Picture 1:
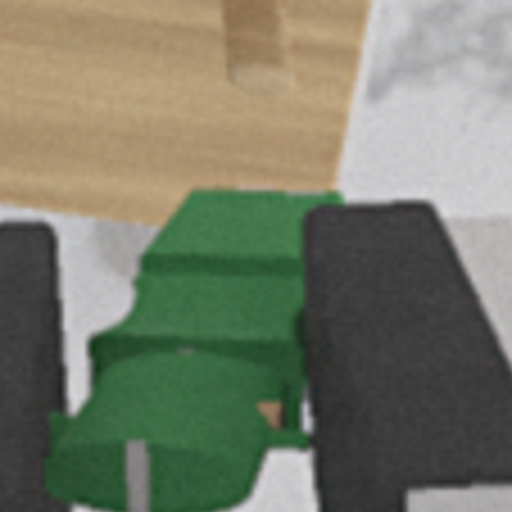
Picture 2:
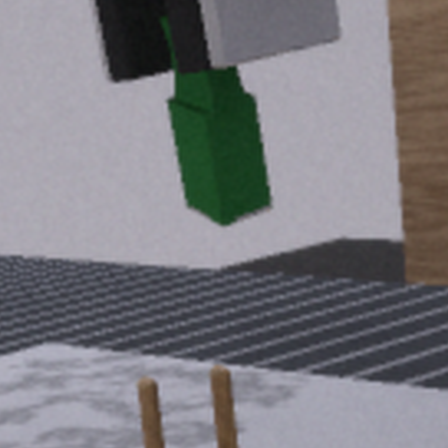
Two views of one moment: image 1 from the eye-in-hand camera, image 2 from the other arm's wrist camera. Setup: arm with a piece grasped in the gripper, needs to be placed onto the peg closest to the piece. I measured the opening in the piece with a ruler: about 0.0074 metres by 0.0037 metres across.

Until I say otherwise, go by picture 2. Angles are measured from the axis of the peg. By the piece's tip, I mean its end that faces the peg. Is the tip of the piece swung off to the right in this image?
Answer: Yes.

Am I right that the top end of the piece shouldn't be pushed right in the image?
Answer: No

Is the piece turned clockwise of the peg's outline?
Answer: No.

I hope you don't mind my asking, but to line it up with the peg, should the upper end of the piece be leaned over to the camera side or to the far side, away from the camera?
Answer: Far side

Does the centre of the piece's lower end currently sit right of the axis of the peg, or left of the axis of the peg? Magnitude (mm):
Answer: Right, 4.4 mm

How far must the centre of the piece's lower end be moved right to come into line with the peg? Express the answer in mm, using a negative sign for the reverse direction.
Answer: -4.4
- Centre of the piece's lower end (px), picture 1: (268, 244)
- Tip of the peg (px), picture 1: (261, 82)
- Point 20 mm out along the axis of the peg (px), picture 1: (272, 162)
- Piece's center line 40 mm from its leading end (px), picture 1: (171, 428)
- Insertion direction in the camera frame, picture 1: [0.01, -0.24, 0.97]
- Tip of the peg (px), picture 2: (219, 367)
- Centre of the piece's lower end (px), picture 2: (229, 208)
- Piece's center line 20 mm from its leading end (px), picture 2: (209, 95)
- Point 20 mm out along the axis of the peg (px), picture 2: (207, 254)
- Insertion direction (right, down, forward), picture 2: [0.13, 0.96, 0.24]
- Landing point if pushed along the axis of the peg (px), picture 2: (244, 363)
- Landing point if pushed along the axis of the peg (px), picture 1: (254, 123)

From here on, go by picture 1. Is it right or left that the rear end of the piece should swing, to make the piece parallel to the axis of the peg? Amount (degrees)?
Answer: Right, 11 degrees

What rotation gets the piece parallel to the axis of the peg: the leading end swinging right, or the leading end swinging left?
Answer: Left
